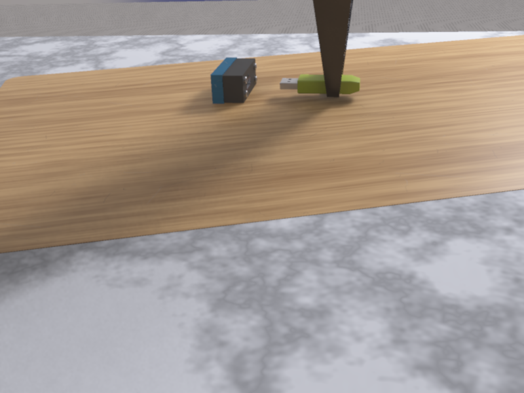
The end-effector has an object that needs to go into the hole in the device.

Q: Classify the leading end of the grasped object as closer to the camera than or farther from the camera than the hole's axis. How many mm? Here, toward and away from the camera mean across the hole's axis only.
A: Unclear from this view: probably between 8.0 mm closer and 7.0 mm farther. A closer look or another angle would help.
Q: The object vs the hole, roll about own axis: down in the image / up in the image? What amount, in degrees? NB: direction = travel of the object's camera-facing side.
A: 0°
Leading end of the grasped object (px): [281, 83]
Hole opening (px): [248, 83]
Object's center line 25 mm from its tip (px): [318, 84]
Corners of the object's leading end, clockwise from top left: [282, 77], [282, 84], [279, 89], [279, 82]
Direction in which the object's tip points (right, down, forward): [-0.98, -0.04, 0.17]
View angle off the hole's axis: 79°
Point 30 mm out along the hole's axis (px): [292, 83]
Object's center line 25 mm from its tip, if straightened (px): [318, 84]
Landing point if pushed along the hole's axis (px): [248, 83]
